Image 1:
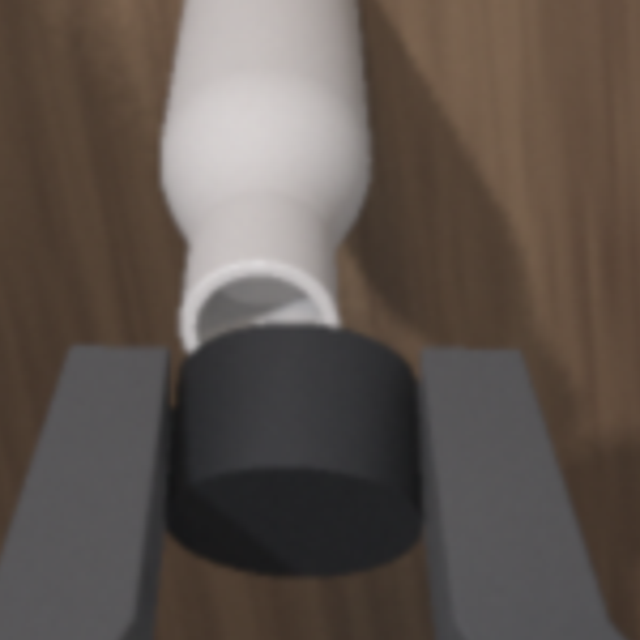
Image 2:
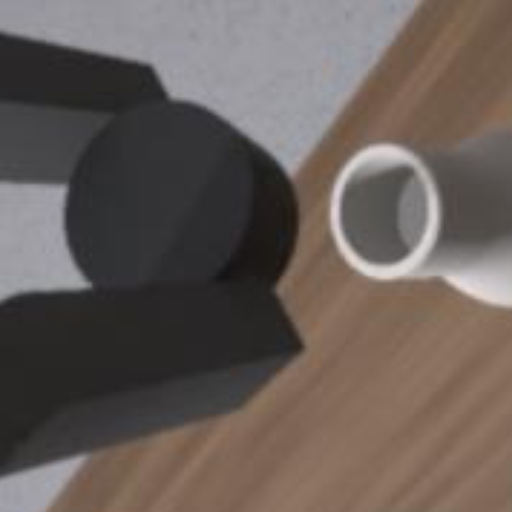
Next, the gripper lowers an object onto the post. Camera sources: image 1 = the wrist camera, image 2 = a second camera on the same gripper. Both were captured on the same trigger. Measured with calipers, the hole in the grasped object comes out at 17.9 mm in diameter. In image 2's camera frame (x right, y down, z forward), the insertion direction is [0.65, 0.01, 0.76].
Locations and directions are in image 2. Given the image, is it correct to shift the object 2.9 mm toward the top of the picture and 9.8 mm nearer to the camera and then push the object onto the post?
Not yet. Tilt the object's back end 12.5° toward the bottom of the picture and 18.2° further from the camera, pivoting on its leading end. Then make that move, and guide it straight on.

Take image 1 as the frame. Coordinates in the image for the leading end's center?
(297, 383)

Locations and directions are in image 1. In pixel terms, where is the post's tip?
(259, 329)

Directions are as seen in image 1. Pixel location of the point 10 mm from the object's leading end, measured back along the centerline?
(293, 489)

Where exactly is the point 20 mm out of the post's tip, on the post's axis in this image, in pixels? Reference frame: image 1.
(254, 464)

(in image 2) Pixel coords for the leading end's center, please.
(211, 228)

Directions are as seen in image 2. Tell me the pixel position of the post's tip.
(382, 210)

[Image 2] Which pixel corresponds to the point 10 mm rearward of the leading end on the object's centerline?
(169, 208)

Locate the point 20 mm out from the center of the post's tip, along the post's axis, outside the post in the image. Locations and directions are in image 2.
(274, 205)

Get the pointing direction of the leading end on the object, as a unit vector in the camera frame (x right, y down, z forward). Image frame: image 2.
[0.37, 0.22, 0.90]

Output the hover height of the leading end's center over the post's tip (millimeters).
19.9 mm

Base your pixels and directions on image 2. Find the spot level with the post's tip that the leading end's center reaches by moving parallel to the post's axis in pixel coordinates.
(320, 231)

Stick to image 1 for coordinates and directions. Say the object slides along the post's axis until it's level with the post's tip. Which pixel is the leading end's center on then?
(297, 255)
